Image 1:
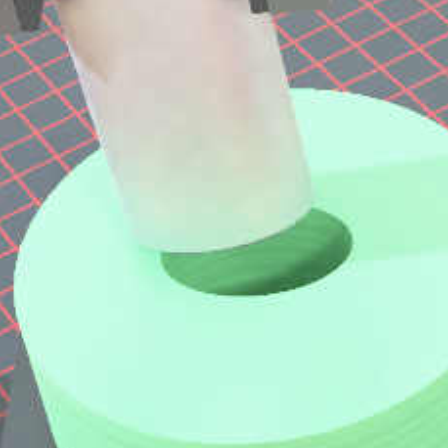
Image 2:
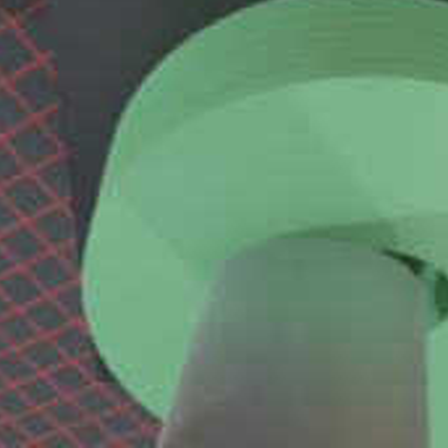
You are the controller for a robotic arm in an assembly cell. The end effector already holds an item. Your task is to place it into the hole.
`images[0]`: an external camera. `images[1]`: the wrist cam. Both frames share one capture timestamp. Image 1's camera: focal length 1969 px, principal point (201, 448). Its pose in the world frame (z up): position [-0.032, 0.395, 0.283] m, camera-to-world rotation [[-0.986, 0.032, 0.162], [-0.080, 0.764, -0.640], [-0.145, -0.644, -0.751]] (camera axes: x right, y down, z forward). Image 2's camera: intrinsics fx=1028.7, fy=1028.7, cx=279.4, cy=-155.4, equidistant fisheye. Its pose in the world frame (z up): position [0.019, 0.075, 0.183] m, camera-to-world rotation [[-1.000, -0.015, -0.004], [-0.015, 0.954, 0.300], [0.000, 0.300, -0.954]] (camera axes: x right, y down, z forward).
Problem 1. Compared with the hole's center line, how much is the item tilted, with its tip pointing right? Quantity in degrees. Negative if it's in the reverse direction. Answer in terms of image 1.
5

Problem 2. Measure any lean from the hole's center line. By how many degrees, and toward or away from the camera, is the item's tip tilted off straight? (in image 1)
9 degrees, toward the camera.

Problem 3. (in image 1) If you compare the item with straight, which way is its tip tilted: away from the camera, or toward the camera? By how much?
Toward the camera, 9 degrees

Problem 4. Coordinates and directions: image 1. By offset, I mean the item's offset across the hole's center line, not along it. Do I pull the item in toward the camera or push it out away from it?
Pull it in toward the camera, 5.1 mm.

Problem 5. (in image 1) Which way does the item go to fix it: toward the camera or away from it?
Toward the camera, 5.1 mm.
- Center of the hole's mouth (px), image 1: (255, 248)
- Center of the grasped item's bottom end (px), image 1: (223, 217)
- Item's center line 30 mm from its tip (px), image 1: (175, 50)
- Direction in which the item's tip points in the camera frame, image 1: [0.24, 0.73, 0.64]
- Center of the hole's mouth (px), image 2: (350, 303)
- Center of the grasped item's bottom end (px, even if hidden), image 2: (316, 295)
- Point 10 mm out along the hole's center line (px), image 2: (355, 352)
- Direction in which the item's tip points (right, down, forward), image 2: [0.11, -0.16, 0.98]
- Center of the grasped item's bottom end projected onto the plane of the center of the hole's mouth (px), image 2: (316, 281)
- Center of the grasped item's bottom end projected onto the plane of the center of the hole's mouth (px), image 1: (225, 231)
